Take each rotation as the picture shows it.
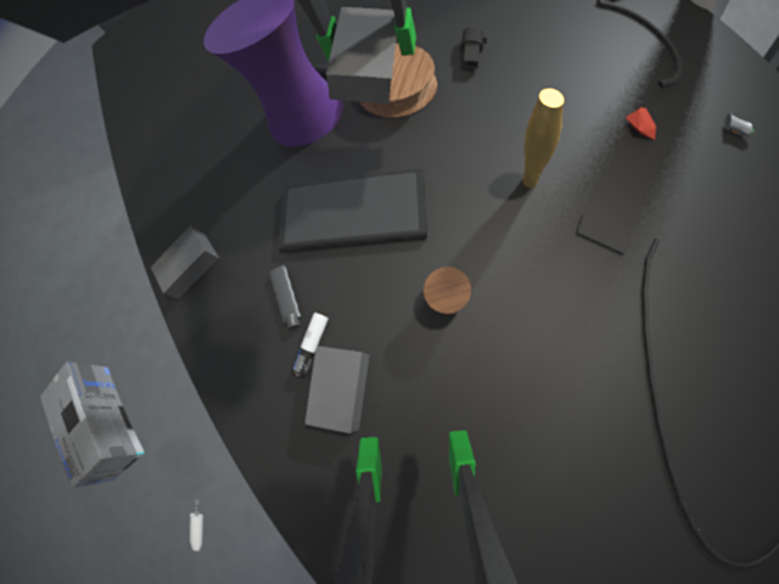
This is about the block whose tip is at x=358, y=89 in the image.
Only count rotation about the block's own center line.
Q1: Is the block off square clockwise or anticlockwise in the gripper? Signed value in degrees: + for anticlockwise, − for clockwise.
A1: -14
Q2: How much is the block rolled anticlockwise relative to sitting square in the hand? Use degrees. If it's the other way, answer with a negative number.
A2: -14
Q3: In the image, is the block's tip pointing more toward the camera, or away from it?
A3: Toward
